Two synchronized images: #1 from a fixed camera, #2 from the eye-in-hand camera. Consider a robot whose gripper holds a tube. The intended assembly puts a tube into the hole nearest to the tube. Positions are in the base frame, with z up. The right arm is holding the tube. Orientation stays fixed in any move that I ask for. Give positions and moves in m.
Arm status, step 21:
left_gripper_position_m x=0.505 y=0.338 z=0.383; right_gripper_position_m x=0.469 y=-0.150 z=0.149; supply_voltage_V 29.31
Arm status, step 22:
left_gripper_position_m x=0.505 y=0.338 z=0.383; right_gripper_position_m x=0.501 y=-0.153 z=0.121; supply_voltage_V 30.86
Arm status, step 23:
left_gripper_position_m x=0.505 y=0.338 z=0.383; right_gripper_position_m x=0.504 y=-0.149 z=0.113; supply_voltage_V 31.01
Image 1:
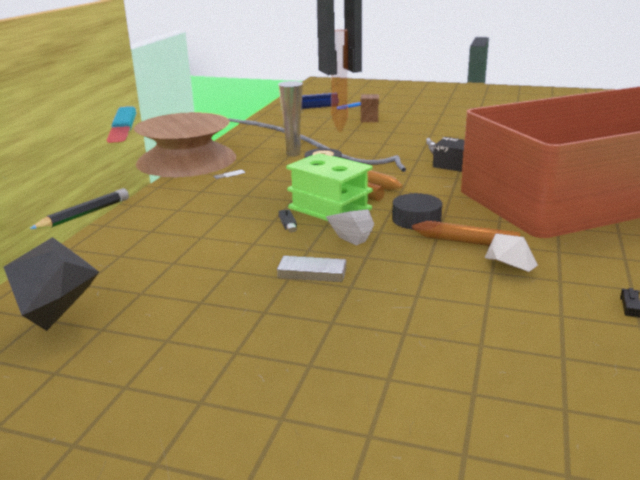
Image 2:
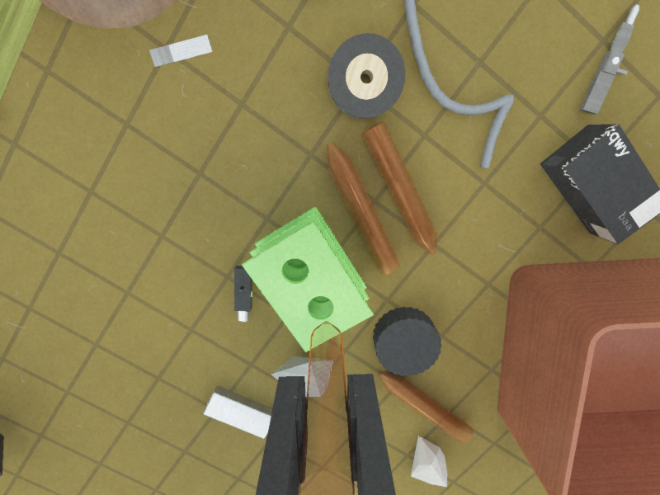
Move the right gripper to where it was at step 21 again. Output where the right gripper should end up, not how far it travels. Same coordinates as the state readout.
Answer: x=0.469 y=-0.150 z=0.149

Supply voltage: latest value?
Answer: 31.01 V

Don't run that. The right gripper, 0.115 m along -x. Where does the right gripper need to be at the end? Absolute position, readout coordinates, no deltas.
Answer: x=0.389 y=-0.149 z=0.113
